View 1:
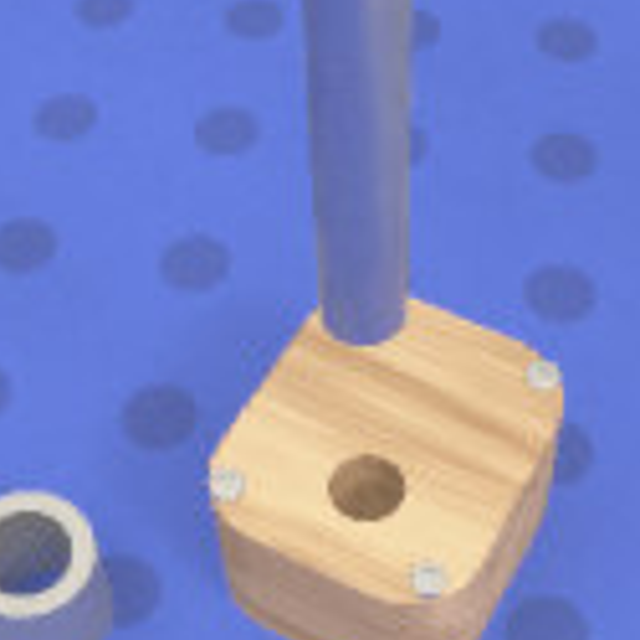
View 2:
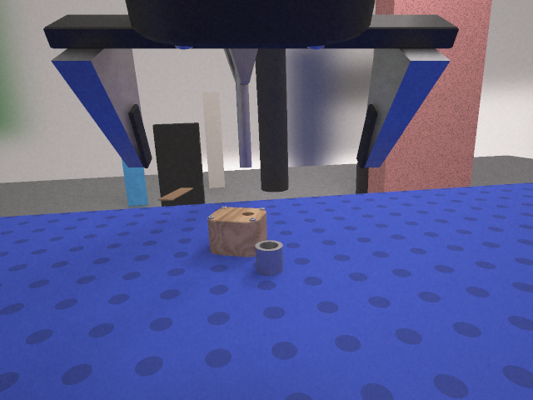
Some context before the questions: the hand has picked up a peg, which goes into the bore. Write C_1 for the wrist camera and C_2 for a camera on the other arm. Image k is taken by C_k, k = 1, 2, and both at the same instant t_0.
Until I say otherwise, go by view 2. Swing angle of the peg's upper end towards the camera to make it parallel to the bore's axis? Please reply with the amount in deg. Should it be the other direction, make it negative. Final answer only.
0

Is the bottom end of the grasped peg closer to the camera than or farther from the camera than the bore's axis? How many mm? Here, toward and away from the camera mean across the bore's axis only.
0 mm

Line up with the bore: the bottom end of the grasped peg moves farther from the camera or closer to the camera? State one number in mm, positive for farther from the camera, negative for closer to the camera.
0

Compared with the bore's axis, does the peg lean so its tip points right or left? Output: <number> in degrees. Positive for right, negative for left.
0
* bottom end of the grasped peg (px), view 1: (363, 310)
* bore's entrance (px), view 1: (367, 488)
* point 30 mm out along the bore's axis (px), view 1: (364, 376)
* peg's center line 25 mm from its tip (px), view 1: (360, 177)
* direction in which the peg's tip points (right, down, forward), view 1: [0.00, 0.75, 0.66]
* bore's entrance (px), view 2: (248, 213)
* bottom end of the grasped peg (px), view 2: (245, 167)
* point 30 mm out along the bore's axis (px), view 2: (246, 182)
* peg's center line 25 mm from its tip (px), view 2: (244, 139)
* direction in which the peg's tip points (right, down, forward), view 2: [0.04, 0.97, 0.24]
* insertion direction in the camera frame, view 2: [0.04, 0.97, 0.24]
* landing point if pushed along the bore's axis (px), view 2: (248, 213)
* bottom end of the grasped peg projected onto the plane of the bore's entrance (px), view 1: (367, 488)
